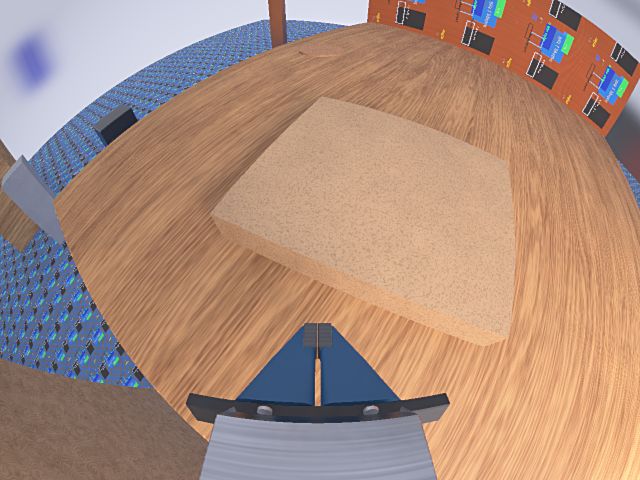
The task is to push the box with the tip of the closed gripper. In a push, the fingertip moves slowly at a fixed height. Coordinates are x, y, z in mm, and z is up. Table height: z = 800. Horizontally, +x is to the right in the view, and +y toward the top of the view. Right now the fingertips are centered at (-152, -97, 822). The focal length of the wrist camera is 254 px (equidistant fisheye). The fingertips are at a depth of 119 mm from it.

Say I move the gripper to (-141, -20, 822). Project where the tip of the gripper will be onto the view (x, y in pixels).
(336, 204)

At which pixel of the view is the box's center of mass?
(392, 188)

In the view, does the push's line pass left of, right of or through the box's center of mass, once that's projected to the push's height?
Left of it

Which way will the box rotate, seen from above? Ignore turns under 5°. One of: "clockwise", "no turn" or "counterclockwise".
clockwise
